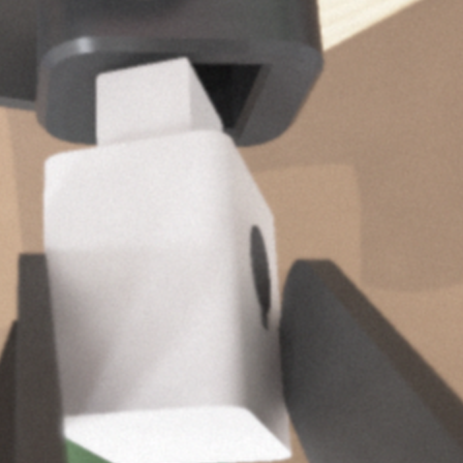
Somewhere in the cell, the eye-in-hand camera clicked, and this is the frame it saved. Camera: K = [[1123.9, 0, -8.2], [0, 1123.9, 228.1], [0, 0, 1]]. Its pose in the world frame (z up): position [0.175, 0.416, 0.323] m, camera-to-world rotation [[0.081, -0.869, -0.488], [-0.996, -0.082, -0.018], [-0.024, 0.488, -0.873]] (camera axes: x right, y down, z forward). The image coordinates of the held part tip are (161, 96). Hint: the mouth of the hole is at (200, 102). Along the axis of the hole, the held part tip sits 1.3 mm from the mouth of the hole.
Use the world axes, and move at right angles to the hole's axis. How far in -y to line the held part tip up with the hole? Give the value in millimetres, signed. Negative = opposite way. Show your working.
Move right ≈ 5.4 mm, along [0.20, -0.97, 0.10]
Move away from the camera ≈ 4.9 mm, along [-0.75, -0.22, -0.62]
y: 5.4 × -0.97 + 4.9 × -0.22 = -6.3 mm
So: 6.3
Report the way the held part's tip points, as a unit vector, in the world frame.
[0.63, 0.05, -0.78]
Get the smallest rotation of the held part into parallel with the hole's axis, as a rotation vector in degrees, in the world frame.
[0, 0, 0]
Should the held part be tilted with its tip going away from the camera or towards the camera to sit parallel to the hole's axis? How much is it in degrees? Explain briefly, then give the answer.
If it were straight, the held part would be seen about 62° from end-on
It's seen about 62° from end-on
Its rear end leans 62 - 62 = 0°
So: 0°
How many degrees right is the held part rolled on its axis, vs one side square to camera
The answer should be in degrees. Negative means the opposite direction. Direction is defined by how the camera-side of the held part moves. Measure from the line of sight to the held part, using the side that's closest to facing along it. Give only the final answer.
-15
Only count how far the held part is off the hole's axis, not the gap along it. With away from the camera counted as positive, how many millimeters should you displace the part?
4.9 mm
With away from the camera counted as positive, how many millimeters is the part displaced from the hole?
-4.9 mm
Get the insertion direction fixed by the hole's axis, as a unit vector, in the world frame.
[0.63, 0.05, -0.78]
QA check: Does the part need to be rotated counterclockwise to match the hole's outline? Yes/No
No
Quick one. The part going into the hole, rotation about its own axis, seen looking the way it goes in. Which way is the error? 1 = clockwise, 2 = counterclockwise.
2
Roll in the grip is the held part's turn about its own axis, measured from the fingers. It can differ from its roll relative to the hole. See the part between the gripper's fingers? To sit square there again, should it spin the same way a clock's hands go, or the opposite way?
It should spin the same way as a clock's hands, by 24°.
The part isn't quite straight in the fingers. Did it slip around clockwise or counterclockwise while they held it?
It slipped around counterclockwise, 24 degrees.
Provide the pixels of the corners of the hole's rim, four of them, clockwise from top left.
(162, 65), (264, 67), (234, 135), (143, 133)
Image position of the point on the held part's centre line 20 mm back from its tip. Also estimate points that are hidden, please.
(166, 231)
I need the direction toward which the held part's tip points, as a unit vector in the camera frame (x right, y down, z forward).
[0.02, -0.93, 0.37]
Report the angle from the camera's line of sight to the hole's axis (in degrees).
62
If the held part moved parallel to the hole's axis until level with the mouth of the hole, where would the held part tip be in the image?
(160, 88)
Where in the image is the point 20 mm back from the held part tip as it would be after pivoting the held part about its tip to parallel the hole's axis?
(166, 231)
